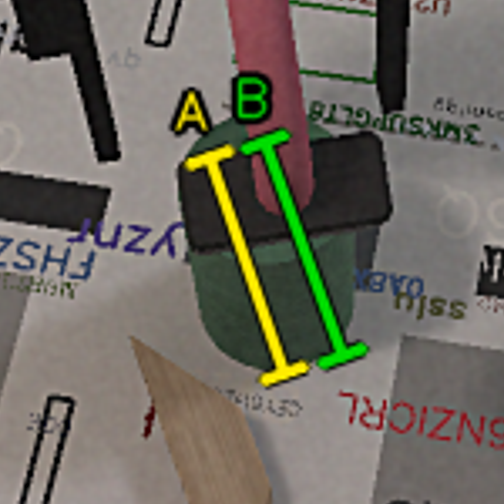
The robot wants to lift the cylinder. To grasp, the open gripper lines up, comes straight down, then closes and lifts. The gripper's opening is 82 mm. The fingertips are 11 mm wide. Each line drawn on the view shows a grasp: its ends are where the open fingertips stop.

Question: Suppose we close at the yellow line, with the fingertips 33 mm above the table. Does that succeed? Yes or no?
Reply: Yes
